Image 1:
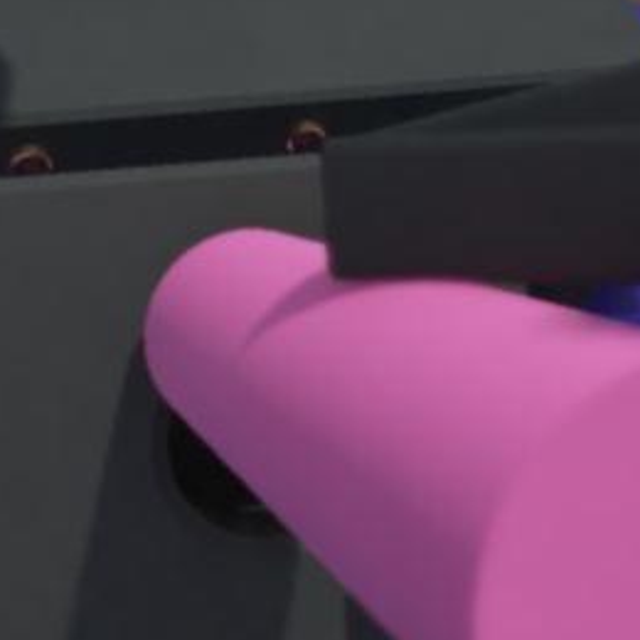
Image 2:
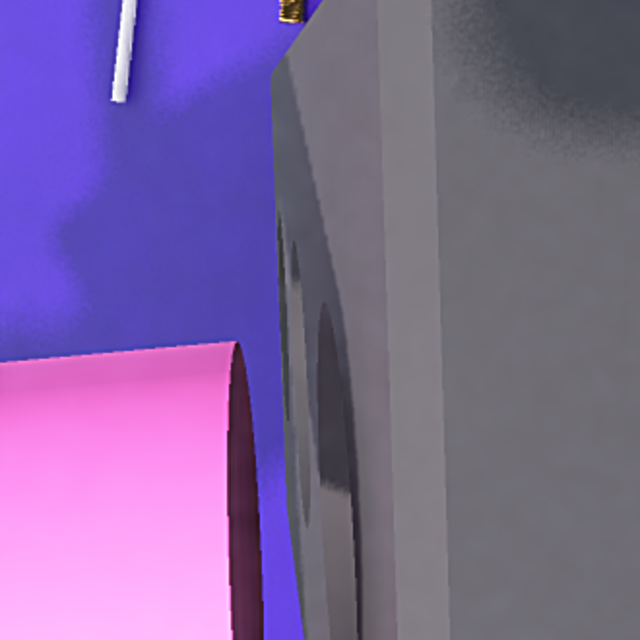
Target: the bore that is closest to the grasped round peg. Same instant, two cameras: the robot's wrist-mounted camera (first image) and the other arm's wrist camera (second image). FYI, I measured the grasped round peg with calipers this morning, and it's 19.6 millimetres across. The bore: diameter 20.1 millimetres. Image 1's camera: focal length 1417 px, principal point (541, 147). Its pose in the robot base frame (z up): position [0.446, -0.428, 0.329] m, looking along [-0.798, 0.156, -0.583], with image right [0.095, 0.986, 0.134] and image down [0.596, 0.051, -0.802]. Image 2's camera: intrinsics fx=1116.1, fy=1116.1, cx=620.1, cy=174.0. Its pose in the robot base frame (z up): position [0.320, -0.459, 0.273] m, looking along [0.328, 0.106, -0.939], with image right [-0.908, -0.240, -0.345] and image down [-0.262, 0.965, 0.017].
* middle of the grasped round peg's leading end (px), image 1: (249, 332)
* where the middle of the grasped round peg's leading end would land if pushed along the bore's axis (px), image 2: (353, 552)
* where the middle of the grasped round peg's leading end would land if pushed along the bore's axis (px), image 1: (241, 329)
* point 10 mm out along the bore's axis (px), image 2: (133, 547)
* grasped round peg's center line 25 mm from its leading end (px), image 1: (318, 372)
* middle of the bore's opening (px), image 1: (274, 437)
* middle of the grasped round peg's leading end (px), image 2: (248, 567)
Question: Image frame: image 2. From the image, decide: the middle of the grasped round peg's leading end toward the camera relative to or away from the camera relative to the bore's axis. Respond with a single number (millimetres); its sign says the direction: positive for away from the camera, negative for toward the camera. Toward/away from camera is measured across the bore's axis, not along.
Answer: -11.1
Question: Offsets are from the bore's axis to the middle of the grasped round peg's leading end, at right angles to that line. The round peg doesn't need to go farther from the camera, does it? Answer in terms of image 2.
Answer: Yes, it does.
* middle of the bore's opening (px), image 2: (334, 520)
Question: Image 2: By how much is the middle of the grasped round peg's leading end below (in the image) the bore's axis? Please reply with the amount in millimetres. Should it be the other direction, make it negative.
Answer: 1.6
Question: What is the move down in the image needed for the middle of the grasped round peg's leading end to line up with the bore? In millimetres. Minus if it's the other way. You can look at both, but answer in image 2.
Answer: -1.6
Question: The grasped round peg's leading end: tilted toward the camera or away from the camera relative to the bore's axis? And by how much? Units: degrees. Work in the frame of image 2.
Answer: 4° toward
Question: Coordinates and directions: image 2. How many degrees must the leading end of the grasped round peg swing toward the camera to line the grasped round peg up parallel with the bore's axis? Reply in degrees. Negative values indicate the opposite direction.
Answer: -4
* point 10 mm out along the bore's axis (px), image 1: (296, 452)
